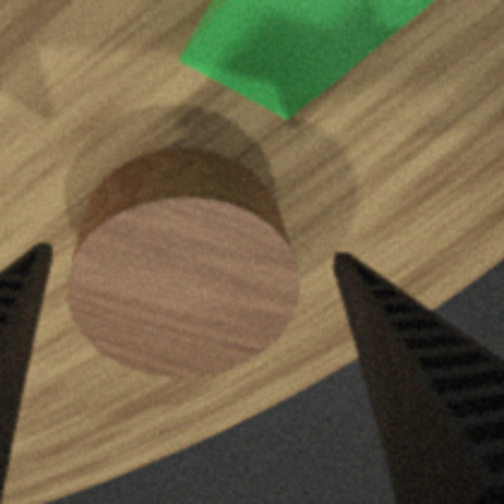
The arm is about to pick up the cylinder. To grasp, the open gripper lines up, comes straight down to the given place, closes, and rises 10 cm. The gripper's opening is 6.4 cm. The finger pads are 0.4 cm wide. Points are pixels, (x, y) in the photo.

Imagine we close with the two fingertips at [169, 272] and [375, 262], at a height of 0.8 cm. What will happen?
A finger hits the cylinder on the way in.
